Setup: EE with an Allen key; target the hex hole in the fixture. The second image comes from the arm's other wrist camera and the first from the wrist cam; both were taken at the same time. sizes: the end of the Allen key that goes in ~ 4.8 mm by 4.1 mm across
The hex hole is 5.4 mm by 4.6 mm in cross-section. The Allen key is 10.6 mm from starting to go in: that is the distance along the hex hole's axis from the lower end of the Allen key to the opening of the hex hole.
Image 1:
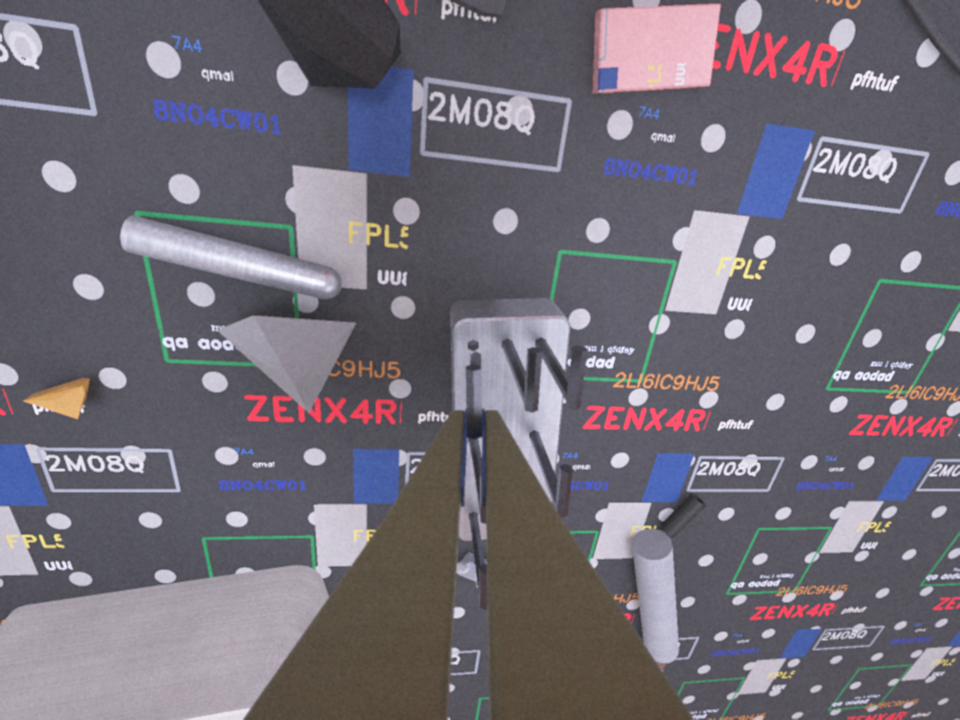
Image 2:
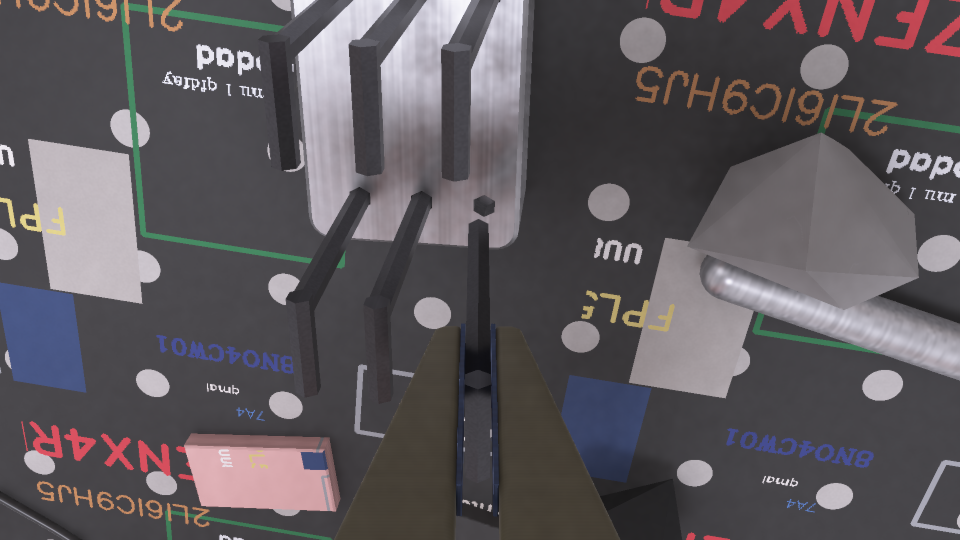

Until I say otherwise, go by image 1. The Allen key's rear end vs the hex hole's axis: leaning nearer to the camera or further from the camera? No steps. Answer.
Nearer
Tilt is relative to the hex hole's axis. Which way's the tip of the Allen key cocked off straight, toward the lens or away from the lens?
Away
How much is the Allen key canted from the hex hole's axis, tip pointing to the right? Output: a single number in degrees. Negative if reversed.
+5.7
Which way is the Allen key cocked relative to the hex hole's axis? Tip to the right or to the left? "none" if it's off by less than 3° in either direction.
Right
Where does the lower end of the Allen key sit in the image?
x=476, y=356
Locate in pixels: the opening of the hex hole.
x=473, y=345
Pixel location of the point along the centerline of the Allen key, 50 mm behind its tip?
x=474, y=424
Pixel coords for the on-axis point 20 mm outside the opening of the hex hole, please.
x=478, y=367
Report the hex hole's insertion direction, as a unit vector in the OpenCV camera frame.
[-0.13, -0.43, 0.89]
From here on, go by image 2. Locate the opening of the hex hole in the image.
x=484, y=206
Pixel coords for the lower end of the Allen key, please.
x=478, y=228
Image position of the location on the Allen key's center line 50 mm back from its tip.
x=477, y=385
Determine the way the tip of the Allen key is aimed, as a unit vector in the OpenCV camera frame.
[0.00, -0.54, 0.84]
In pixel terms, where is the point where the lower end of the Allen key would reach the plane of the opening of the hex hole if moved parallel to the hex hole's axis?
x=484, y=206
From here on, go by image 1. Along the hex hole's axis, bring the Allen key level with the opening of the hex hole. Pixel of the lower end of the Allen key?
x=473, y=345
